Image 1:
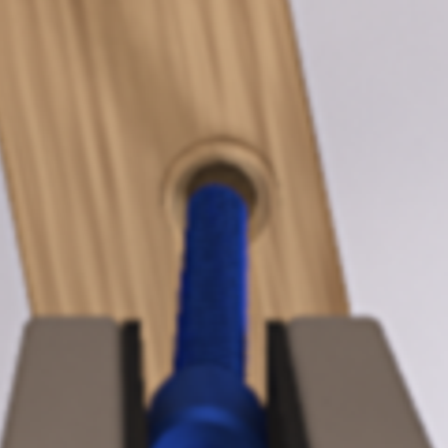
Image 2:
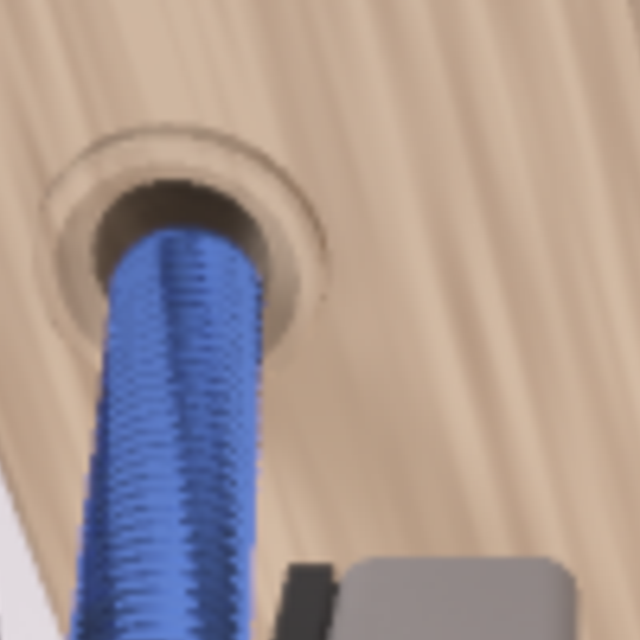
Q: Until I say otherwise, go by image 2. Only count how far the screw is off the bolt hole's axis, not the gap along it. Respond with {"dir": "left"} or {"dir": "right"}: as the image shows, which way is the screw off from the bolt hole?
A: {"dir": "right"}

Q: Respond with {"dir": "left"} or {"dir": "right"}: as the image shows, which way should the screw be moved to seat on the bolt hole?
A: {"dir": "left"}

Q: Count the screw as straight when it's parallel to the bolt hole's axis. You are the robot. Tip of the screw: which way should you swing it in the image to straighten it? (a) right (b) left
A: a

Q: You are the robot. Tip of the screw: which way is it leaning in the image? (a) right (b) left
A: b

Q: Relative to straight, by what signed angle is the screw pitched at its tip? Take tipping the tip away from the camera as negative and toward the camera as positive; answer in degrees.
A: -2°

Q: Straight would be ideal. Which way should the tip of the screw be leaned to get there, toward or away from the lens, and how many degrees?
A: Toward the lens, 2°

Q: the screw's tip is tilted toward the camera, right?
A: no
